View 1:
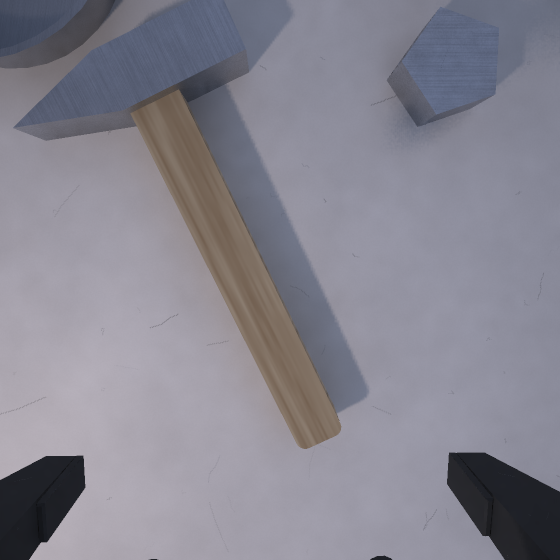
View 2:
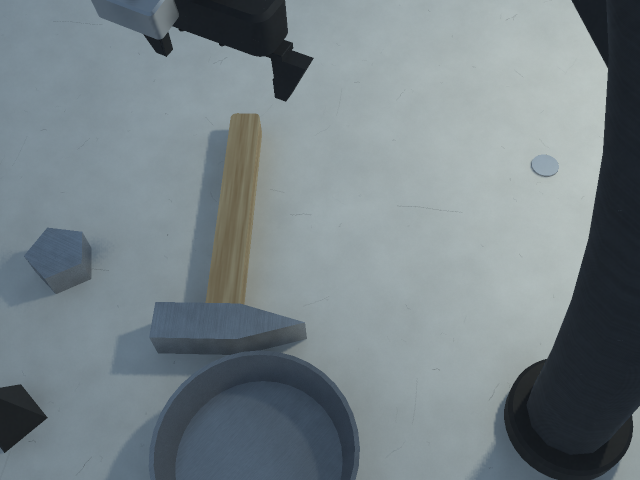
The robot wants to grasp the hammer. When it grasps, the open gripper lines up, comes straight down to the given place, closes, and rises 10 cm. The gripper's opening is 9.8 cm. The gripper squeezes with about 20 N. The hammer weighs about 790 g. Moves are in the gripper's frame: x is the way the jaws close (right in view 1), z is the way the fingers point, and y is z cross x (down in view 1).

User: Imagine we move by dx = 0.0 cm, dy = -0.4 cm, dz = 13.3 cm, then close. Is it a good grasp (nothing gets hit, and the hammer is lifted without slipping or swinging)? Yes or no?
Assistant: No

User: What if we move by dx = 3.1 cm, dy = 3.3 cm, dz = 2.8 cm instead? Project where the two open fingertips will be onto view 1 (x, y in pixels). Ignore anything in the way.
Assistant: (216, 511) and (493, 507)

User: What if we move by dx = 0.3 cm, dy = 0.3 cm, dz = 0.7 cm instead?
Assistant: (108, 466) and (448, 463)

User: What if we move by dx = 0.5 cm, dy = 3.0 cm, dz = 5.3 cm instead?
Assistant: (160, 462) and (400, 460)

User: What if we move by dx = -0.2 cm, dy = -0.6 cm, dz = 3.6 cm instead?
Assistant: (123, 394) and (400, 393)
